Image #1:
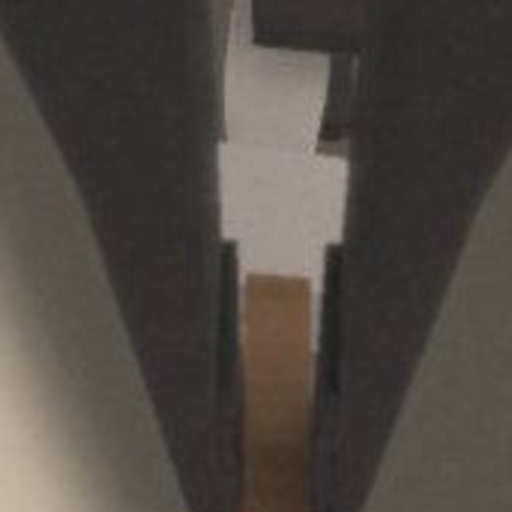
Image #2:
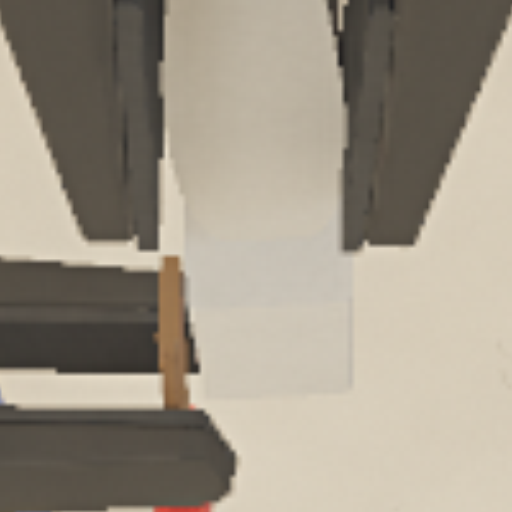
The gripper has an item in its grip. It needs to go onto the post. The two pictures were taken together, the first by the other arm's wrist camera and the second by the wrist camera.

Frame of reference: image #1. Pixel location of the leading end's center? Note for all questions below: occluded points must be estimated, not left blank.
(269, 319)

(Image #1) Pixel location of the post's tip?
(278, 279)

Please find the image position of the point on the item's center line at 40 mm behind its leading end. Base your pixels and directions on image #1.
(276, 72)

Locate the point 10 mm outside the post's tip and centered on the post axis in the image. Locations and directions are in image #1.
(278, 212)

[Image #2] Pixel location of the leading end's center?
(275, 291)

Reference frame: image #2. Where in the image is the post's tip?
(169, 300)

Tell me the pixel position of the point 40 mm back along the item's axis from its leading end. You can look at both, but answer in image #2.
(256, 69)

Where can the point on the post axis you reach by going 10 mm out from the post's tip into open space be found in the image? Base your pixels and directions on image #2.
(165, 252)

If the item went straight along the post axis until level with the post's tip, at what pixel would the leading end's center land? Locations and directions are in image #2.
(275, 296)

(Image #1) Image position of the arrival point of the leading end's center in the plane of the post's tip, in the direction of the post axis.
(268, 326)

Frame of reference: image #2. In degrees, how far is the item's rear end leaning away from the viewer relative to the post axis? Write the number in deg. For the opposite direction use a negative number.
-1

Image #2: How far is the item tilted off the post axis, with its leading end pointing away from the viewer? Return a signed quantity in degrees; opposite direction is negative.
1

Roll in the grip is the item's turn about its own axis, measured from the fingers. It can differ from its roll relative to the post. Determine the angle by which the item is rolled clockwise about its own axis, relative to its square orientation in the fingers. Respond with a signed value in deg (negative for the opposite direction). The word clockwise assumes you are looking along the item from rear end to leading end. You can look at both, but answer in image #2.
-3

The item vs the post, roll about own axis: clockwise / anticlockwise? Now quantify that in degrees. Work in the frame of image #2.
Anticlockwise, 3°

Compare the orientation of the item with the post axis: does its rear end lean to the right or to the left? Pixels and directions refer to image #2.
Left

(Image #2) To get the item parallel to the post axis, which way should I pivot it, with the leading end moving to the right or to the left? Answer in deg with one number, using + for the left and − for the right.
3

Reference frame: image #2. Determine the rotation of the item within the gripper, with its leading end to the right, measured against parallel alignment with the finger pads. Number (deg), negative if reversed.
3
